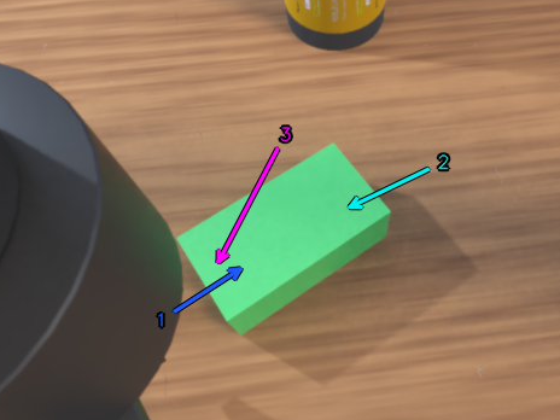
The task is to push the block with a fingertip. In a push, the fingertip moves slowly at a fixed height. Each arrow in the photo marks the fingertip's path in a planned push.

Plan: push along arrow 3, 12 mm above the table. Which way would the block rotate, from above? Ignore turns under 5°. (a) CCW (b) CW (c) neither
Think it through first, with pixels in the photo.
The push goes from (277, 149) to (218, 261).
In the photo, it goes mostly down.
The center of mass is at (288, 237).
The push's line passes left of the center of mass.
Pushing down, left of the center of mass, turns it counterclockwise.
Answer: a
